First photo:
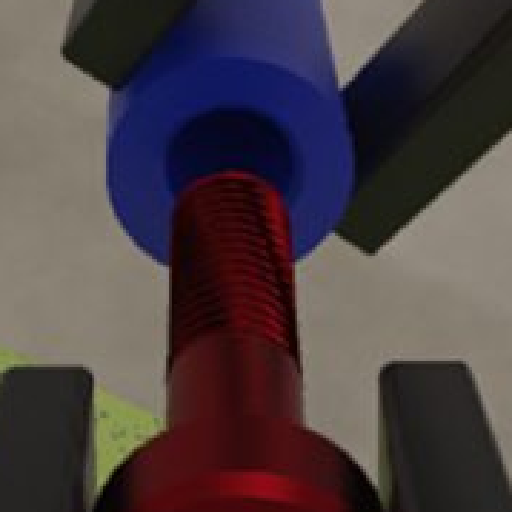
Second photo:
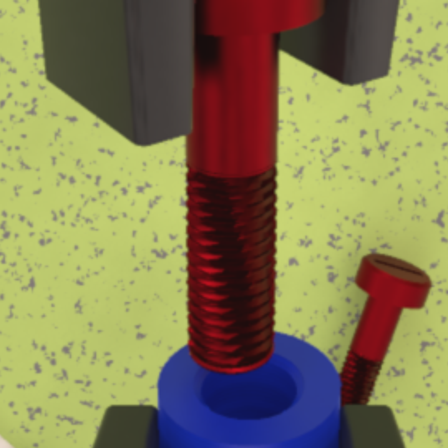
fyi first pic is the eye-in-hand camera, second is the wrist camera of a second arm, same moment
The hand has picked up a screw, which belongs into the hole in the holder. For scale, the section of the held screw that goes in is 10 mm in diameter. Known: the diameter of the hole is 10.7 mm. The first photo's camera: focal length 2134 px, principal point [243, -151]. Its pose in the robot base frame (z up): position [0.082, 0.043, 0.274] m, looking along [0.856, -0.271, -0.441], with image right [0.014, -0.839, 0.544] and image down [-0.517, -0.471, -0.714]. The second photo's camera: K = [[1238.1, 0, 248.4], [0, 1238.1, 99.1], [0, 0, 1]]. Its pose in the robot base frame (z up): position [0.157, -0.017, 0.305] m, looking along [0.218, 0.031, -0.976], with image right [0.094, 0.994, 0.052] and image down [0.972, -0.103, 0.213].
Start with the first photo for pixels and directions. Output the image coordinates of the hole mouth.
[229, 171]
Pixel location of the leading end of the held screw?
[230, 222]
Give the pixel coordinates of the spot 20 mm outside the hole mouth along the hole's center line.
[239, 293]
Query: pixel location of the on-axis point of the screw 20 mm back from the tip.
[233, 357]
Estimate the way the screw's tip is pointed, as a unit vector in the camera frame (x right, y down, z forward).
[-0.02, -0.33, 0.95]
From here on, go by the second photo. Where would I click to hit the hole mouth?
[248, 383]
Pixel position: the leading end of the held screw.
[231, 350]
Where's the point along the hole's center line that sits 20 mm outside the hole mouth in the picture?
[248, 228]
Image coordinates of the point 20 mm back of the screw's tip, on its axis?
[231, 192]
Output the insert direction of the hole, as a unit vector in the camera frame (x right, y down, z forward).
[0.00, 0.90, 0.43]
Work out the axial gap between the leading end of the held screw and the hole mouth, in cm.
0.24
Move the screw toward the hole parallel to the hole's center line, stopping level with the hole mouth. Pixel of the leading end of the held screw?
[231, 367]
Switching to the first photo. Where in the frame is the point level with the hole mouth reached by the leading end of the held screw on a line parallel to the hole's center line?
[229, 208]
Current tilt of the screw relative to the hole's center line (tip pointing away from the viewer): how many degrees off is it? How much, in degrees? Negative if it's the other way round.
-1
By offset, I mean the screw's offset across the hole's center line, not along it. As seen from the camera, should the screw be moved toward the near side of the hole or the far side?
near
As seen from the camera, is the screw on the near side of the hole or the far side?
far
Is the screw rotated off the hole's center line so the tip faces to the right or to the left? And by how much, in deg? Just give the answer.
2° right
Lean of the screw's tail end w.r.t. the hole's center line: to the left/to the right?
left
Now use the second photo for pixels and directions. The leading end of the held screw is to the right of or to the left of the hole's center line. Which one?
left
